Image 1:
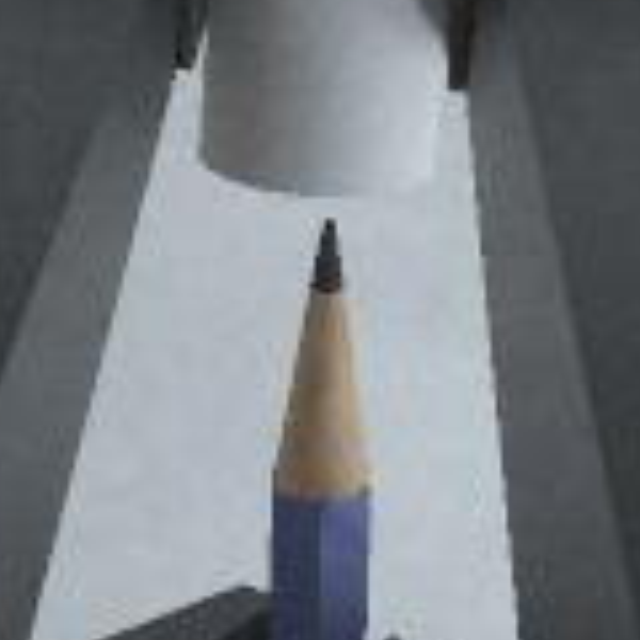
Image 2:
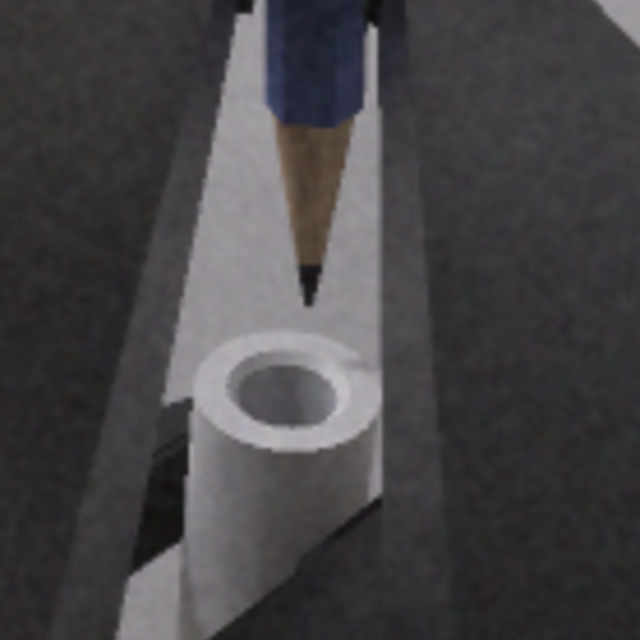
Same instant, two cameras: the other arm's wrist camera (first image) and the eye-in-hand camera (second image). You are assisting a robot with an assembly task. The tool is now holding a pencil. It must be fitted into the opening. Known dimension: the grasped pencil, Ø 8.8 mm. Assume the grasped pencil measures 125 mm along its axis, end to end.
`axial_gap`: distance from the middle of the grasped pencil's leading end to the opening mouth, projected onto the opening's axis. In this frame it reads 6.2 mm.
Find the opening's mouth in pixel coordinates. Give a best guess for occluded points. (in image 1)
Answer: (316, 158)

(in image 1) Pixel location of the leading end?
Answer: (329, 220)

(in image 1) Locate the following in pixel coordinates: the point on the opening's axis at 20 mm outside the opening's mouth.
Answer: (296, 413)

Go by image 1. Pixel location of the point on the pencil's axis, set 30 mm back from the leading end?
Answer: (318, 588)

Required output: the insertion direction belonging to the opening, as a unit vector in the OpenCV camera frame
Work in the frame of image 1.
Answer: [0.09, -0.97, -0.21]

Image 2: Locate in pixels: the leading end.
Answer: (308, 305)

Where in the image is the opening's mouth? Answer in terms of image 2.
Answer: (288, 387)

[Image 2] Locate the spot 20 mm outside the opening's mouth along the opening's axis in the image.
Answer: (307, 198)

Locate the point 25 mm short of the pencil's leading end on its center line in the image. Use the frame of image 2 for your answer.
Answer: (314, 63)

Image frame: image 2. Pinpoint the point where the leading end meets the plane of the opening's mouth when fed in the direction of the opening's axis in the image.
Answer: (303, 360)

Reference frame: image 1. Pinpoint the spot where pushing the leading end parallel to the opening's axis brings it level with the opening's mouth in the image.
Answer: (335, 142)

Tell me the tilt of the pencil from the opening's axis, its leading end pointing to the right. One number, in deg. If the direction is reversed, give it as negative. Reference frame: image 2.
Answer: 4

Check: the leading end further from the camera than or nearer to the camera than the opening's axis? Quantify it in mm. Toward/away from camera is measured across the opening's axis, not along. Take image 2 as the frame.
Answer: Further, 4 mm

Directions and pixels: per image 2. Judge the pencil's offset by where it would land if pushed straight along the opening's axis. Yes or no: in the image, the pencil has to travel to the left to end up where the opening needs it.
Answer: Yes

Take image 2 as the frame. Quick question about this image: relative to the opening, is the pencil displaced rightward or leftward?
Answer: It's displaced rightward.
